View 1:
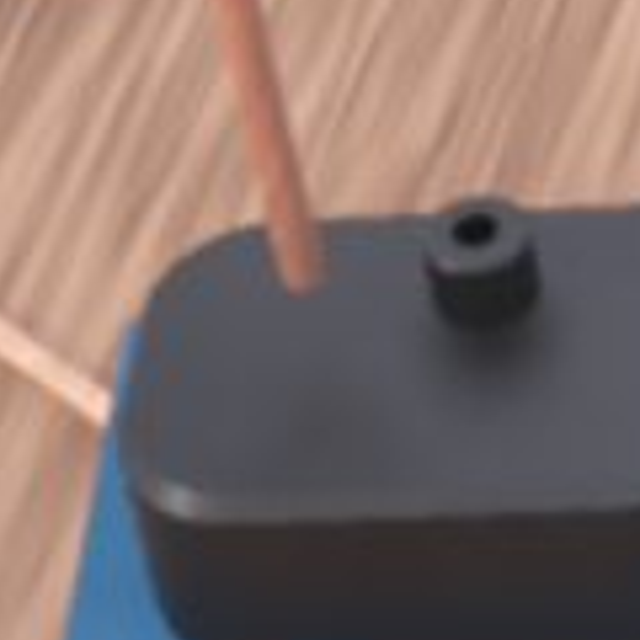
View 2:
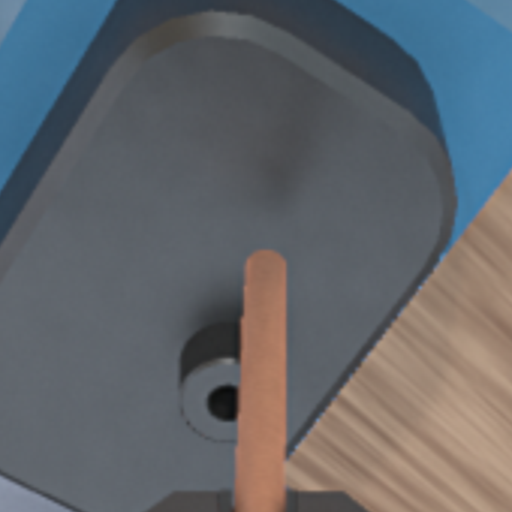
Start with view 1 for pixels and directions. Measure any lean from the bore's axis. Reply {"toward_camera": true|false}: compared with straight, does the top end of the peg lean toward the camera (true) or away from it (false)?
{"toward_camera": true}
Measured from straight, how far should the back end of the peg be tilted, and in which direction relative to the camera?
2°, away from the camera
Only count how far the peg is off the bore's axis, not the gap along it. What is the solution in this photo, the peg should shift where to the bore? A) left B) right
B
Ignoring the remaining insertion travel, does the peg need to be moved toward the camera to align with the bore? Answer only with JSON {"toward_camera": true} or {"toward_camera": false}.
{"toward_camera": false}
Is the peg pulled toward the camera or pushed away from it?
pulled
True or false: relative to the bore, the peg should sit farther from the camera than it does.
True
